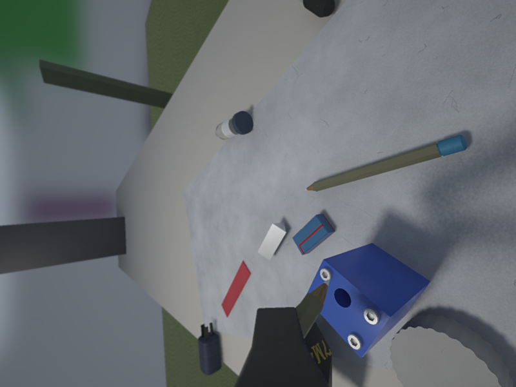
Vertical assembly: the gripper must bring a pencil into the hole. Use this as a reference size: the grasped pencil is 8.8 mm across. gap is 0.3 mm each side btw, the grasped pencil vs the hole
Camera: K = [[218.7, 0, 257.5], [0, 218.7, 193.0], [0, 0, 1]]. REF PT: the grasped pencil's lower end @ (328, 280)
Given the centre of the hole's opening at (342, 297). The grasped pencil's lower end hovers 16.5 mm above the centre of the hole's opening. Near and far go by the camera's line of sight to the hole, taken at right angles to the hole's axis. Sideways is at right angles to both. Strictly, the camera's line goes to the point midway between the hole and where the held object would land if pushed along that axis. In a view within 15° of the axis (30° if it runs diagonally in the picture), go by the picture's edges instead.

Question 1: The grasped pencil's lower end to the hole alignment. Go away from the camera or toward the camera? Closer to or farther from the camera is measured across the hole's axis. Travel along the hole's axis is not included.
Away
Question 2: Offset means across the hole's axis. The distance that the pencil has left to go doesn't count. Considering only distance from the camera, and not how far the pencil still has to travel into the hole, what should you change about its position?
Move it farther from the camera
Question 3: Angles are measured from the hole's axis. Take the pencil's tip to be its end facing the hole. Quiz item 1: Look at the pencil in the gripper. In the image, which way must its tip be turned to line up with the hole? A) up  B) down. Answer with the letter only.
B
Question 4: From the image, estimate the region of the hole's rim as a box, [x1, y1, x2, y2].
[334, 288, 351, 307]
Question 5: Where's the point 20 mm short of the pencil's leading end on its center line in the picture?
(304, 316)
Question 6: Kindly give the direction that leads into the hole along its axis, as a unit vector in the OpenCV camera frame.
[0.79, -0.02, 0.62]
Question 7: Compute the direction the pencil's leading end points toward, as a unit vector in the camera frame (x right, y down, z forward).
[0.66, -0.52, 0.54]
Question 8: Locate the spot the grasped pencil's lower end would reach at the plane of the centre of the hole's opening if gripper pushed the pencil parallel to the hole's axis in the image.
(348, 271)
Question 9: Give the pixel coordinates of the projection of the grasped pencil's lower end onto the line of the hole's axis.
(322, 309)
